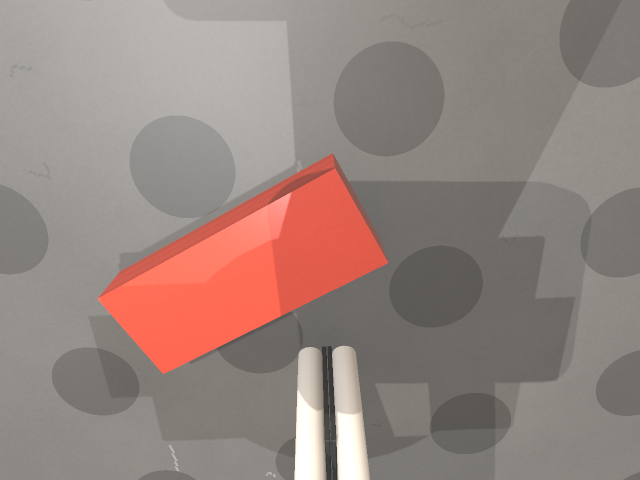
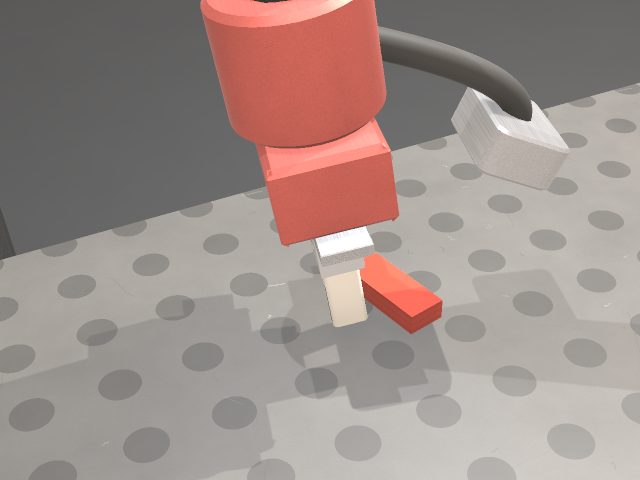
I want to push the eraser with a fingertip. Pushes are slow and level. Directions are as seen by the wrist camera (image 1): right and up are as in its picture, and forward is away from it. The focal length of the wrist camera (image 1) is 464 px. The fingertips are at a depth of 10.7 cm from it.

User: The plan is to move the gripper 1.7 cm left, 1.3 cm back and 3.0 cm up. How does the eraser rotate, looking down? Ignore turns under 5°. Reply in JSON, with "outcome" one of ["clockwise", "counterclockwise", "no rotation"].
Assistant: {"outcome": "counterclockwise"}

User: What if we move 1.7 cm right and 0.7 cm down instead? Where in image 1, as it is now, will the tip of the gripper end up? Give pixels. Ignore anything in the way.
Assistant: [401, 404]

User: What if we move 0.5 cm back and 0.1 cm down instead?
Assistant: [328, 388]

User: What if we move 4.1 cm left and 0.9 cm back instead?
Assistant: [133, 387]
